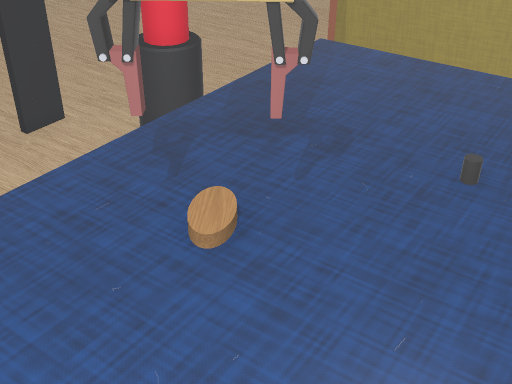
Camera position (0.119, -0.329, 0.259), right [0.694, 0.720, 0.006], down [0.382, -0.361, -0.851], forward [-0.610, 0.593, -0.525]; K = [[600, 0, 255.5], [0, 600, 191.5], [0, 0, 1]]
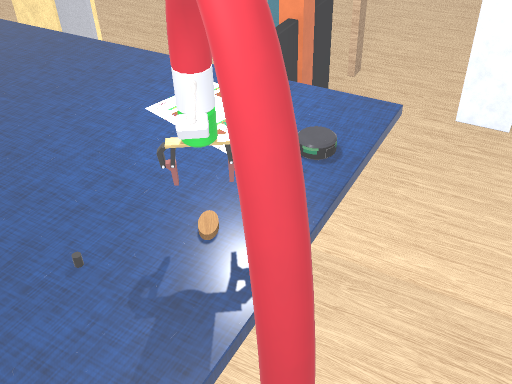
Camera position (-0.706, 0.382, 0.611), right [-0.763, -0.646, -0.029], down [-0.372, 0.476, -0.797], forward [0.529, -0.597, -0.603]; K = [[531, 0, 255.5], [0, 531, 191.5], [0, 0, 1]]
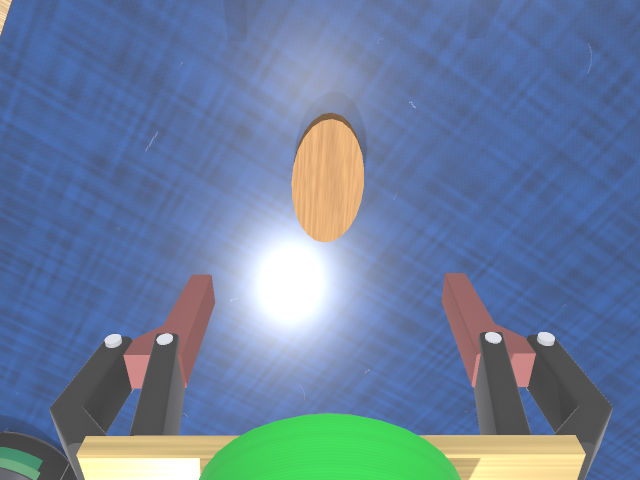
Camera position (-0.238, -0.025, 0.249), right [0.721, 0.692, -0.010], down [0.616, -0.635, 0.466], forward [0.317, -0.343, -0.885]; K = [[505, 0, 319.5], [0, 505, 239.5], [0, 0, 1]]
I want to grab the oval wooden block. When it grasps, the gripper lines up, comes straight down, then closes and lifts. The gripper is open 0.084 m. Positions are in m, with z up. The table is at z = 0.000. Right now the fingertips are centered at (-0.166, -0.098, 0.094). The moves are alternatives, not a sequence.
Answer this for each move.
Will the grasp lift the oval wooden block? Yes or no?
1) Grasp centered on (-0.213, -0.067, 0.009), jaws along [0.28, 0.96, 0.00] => No
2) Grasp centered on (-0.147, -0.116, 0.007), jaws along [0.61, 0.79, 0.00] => No
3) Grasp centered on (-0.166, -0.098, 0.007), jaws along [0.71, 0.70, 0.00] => Yes
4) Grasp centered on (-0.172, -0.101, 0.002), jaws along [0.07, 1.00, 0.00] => Yes
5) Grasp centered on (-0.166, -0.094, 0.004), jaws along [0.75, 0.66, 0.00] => Yes
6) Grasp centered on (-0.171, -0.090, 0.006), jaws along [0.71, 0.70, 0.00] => Yes
